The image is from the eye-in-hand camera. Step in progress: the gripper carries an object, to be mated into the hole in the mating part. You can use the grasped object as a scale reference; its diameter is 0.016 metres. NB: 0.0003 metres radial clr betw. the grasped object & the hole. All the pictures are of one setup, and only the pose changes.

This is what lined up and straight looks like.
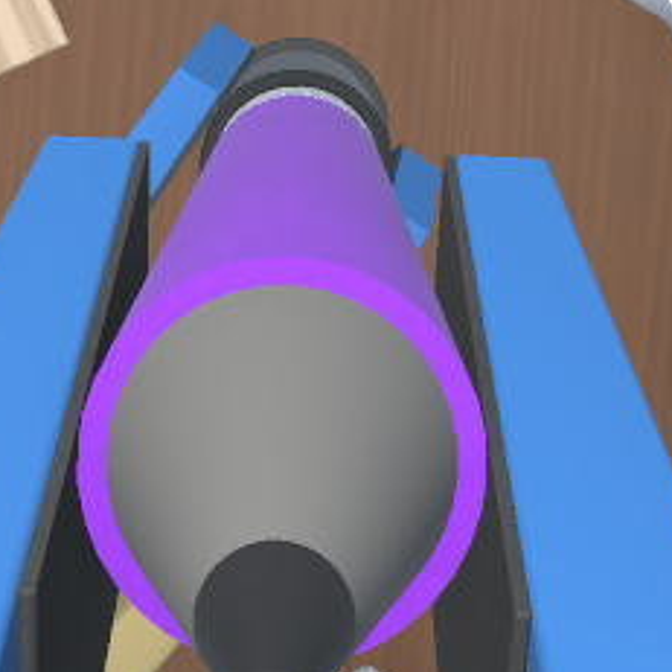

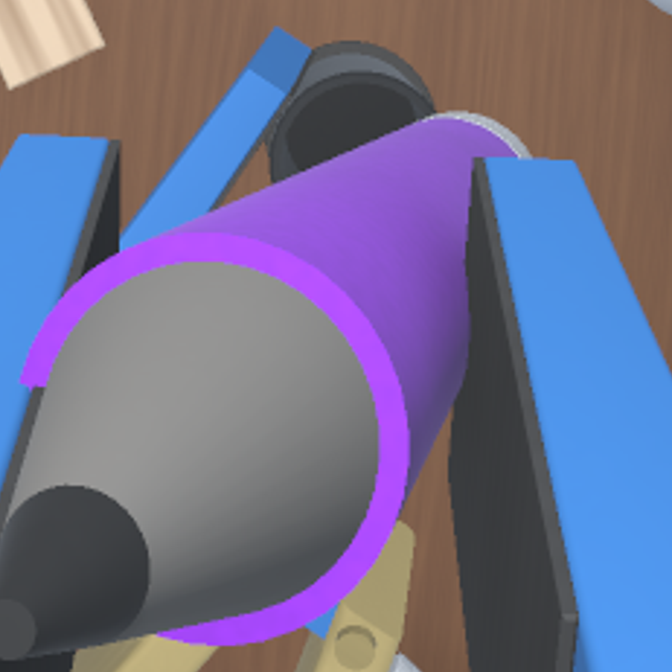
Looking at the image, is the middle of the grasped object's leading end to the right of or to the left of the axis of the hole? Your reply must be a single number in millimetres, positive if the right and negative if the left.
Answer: +9.1
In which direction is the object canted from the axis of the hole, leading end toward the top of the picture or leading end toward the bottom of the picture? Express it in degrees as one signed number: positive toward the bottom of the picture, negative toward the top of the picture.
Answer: +2
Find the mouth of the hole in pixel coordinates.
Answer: x=360, y=163

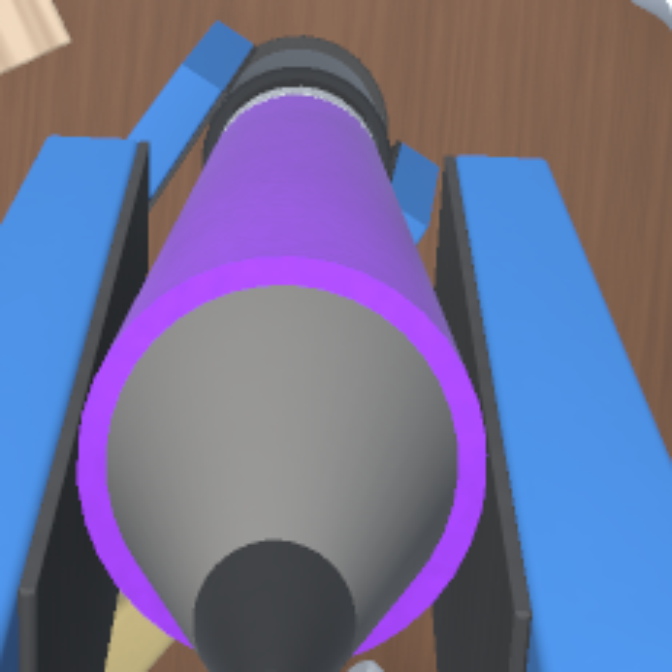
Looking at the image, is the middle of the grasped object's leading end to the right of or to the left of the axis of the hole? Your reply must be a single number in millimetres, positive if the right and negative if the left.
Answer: 0.0
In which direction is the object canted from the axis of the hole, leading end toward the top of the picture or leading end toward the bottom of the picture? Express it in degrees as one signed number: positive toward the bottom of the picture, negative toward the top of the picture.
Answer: 0
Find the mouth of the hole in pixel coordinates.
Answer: x=296, y=162

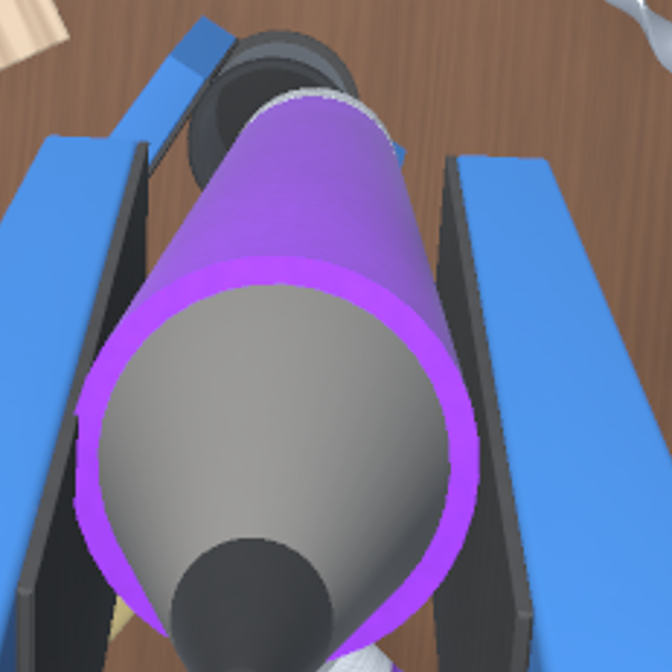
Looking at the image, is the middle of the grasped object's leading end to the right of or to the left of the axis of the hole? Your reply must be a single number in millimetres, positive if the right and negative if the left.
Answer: +4.5
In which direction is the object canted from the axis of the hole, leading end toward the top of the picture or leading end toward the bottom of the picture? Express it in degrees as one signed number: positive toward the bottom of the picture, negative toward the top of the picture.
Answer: 0
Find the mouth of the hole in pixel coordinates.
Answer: x=272, y=143

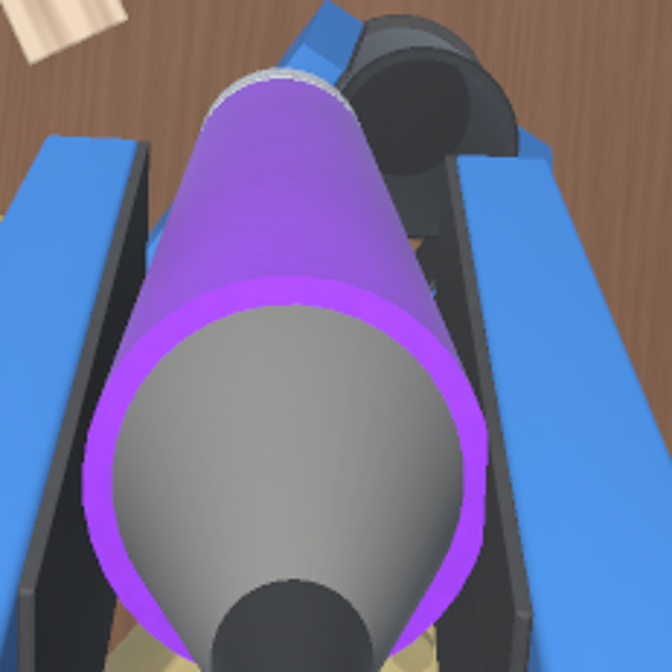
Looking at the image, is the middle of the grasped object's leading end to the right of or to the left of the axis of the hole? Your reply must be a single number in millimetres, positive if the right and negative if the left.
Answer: -13.9
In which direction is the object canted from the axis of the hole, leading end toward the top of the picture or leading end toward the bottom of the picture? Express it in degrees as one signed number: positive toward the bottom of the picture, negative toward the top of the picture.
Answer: -1
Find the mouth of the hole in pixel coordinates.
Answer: x=422, y=143

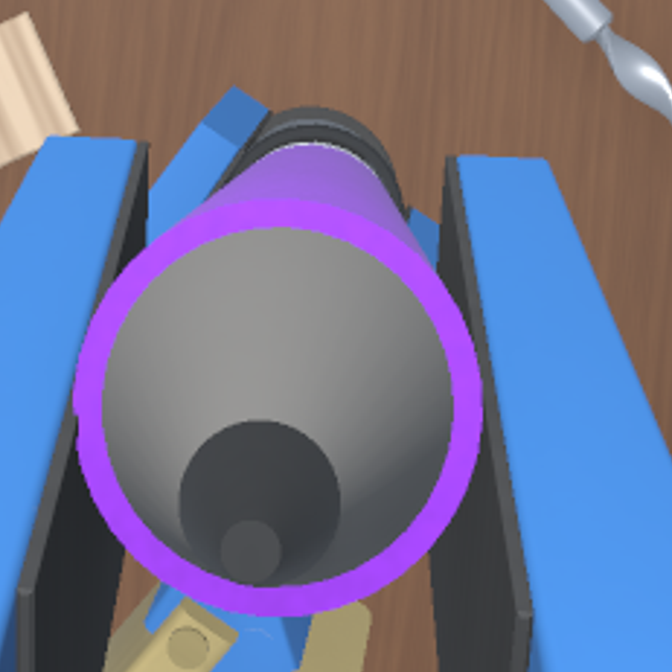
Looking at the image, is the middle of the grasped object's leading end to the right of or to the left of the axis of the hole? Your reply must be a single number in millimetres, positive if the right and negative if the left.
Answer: -0.2
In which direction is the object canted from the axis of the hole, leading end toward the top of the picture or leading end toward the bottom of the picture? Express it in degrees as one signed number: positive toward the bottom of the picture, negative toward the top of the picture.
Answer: 0
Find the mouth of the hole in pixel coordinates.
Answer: x=312, y=217

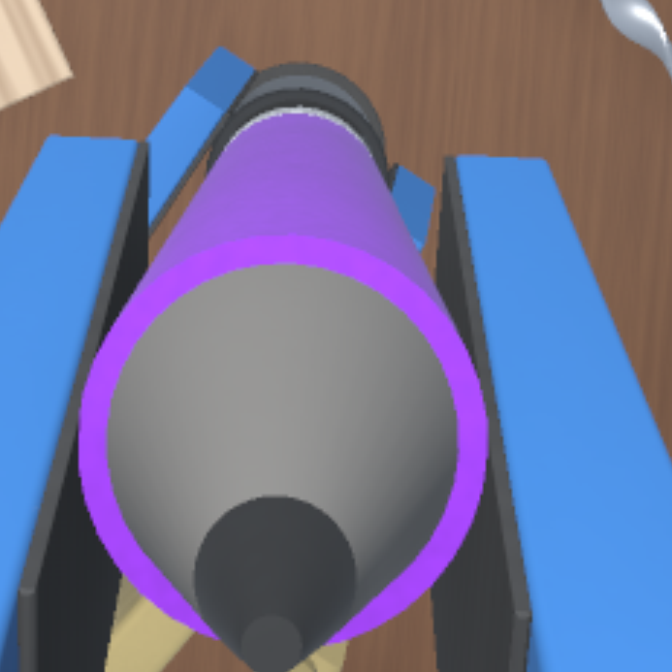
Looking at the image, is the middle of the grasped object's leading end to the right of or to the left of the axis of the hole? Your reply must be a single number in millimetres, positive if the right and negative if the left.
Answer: 0.0
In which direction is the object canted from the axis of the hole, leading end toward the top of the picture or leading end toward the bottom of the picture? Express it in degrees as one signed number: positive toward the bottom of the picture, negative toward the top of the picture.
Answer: 0
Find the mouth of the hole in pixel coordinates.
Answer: x=297, y=180

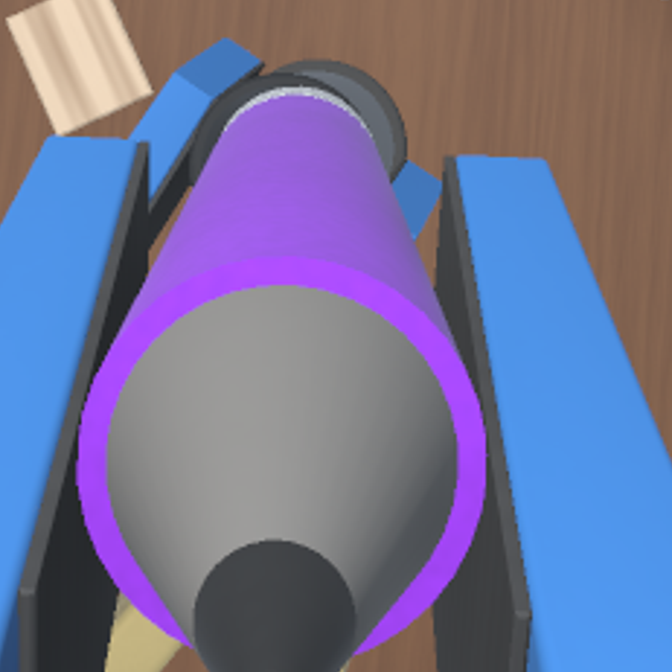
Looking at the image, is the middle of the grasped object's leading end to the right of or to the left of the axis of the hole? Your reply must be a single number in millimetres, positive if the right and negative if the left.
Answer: +1.9
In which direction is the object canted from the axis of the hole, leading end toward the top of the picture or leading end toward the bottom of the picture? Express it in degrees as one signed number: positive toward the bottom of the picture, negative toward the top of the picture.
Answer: -3
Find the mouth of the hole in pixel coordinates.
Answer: x=282, y=167
